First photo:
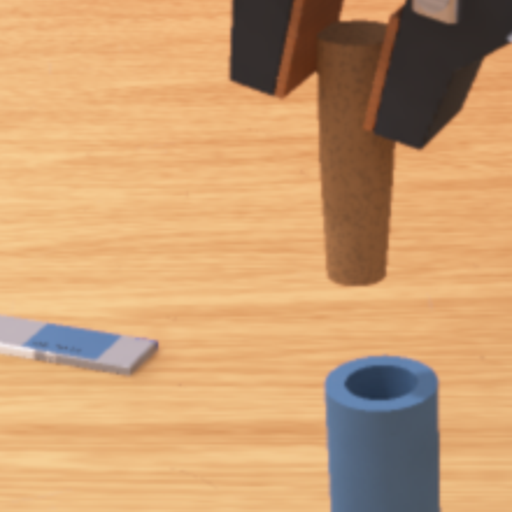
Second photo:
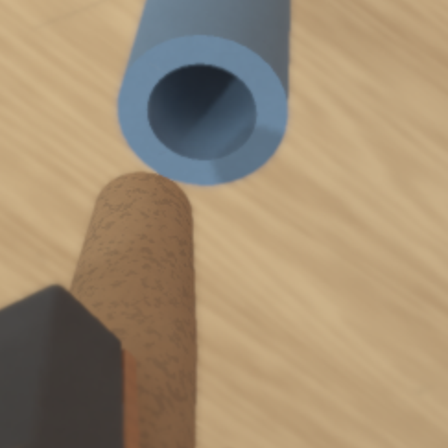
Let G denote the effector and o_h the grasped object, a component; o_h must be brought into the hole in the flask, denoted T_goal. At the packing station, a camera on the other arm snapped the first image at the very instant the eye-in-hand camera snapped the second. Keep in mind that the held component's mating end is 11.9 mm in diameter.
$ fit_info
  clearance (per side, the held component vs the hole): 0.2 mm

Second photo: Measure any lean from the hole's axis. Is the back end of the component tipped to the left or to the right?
right
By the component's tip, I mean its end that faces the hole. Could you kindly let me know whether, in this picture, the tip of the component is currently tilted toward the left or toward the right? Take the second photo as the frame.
The tip is tilted toward the left.
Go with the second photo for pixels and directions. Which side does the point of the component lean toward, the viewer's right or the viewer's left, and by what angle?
The viewer's left, 2.6°
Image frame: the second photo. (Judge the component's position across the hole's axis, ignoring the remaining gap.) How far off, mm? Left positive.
4.0 mm
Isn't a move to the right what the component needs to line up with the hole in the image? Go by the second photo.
Yes
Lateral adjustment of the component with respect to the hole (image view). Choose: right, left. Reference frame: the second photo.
Right
